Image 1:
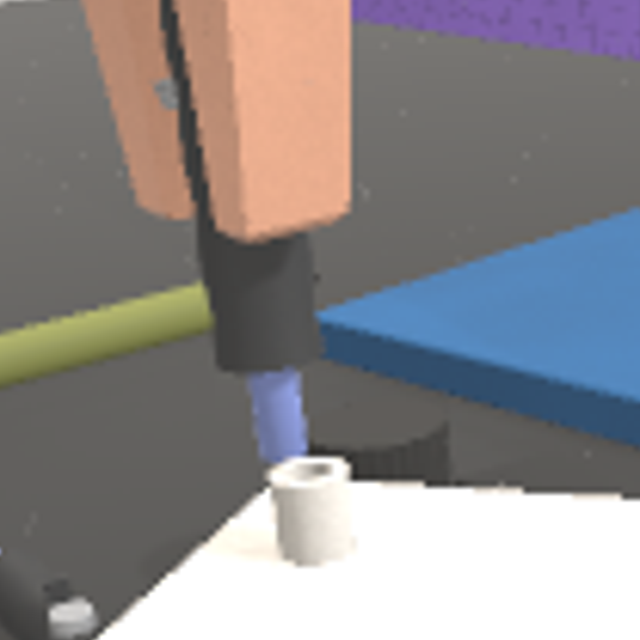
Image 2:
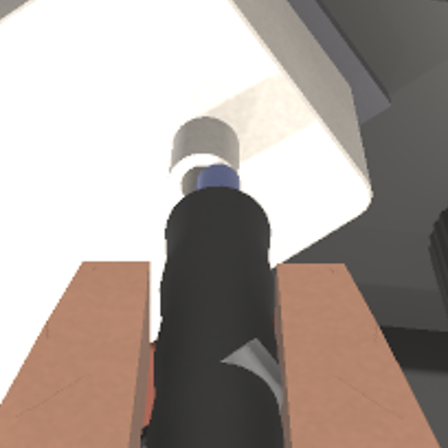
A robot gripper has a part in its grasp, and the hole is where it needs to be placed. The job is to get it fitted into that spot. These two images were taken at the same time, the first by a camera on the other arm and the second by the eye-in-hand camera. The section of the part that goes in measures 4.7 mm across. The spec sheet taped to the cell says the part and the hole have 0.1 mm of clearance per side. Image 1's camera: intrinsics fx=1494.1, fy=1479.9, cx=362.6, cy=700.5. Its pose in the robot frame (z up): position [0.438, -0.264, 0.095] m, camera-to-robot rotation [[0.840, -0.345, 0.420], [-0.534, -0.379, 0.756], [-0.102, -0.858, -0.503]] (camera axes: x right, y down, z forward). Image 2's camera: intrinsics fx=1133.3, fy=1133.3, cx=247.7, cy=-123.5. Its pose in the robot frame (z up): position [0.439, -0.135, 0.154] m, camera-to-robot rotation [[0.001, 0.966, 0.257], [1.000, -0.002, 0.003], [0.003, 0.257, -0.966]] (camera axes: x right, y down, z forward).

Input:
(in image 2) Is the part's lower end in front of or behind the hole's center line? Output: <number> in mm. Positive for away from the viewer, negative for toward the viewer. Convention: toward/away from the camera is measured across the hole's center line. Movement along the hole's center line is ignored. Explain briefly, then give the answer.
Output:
Image 2: leading end at (218, 181), hole at (203, 185)
Image 1: leading end at (283, 453), hole at (307, 471)
Let g be the gap along the axis, d the offset away from image 2's camera, and s the offset to the right in image 2
s ≈ 1.7 mm
In image 2 it looks -0.5 mm out along the axis: 0.5 g + 0.86 d - 0.01 s = -0.5
In image 1 it looks 2.0 mm out along the axis: 0.93 g + 0.15 d + 0.33 s = 2.0
Solving: g = 1.8 mm, d = -1.6 mm
Answer: -1.6
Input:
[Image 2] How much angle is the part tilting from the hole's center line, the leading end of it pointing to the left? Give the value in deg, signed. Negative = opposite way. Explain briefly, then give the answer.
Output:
Leading end at (218, 181)
30 mm back along its center line: (216, 367)
If it were straight, that would be at (210, 367)
The difference has a component of 5.6 px to the right
At about 11.93 px/mm, that's 5.6 / 11.93 = 0.5 mm
Its rear end leans asin(0.5 / 30) = 1° that way, so its leading end points to the left
Answer: 1
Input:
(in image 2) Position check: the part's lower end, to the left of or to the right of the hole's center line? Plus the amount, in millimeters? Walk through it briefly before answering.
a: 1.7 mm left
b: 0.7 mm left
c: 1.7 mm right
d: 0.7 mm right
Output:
Leading end at (218, 181), hole at (203, 185)
Gap along the axis ≈ 1.8 mm
Pushed straight in, it lands at (218, 173)
Its miss has a component of 15.1 px to the right
Scale that way ≈ 9.0 px/mm
Offset = 15.1 / 9.0 = 1.7 mm
Answer: c
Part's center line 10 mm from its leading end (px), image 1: (269, 356)
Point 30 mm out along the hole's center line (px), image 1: (267, 160)
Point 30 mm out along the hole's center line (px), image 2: (190, 367)
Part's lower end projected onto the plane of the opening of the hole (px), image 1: (286, 470)
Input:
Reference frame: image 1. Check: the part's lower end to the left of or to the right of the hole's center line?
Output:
Left
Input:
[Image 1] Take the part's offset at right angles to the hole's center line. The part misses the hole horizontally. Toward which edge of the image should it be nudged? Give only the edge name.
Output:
right
